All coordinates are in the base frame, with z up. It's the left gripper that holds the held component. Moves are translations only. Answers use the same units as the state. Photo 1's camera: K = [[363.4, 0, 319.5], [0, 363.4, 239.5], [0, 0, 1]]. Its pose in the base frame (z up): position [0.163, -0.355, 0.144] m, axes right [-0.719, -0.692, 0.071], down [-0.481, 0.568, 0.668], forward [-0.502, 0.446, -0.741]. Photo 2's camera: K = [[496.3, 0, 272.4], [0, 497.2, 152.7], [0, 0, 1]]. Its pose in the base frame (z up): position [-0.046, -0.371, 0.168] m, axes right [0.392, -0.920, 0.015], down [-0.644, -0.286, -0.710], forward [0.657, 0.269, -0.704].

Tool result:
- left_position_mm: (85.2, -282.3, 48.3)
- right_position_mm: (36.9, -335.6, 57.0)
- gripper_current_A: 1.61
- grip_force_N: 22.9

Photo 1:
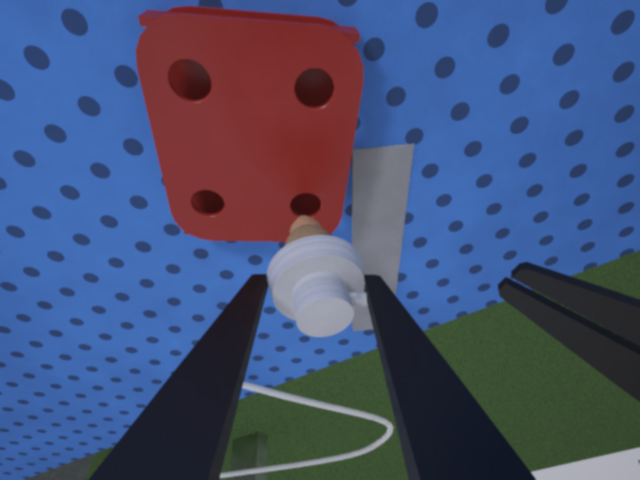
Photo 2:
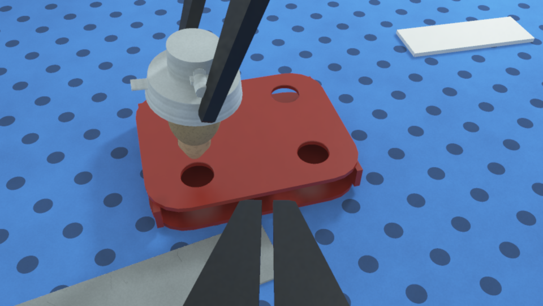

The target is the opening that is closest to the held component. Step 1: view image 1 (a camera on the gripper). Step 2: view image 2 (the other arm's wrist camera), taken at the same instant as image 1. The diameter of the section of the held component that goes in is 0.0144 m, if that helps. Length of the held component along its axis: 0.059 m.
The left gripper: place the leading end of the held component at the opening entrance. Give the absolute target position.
(83.7, -283.3, 36.5)
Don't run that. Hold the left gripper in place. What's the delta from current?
(0.0, 0.0, 0.0)
